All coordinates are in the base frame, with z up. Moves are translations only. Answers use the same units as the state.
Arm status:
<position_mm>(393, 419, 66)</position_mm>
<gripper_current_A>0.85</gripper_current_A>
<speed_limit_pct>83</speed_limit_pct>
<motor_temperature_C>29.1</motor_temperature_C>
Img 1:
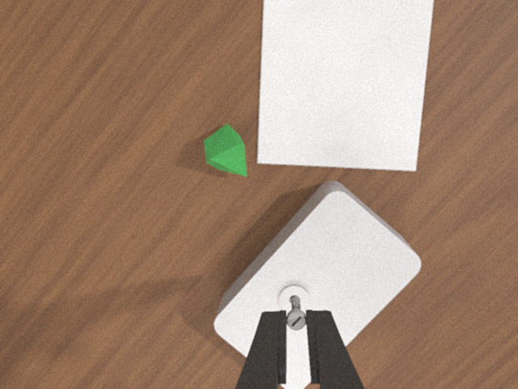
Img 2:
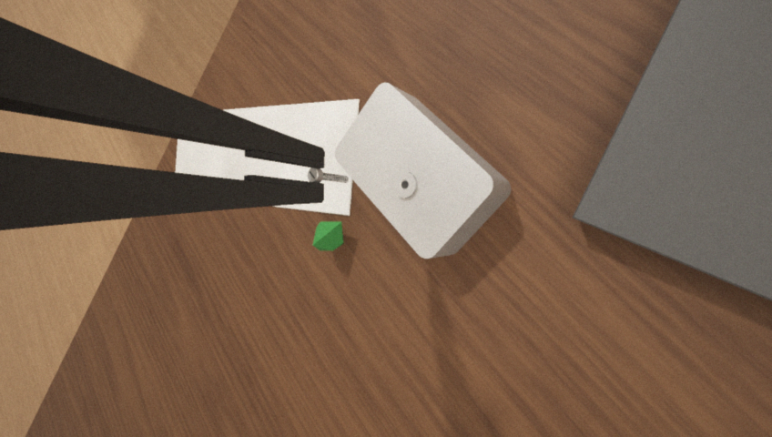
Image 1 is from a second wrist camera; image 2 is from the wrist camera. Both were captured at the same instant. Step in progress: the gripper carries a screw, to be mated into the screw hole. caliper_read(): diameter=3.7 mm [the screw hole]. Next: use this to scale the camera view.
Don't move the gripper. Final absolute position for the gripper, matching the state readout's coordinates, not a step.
(393, 419, 66)

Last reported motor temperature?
29.1 C
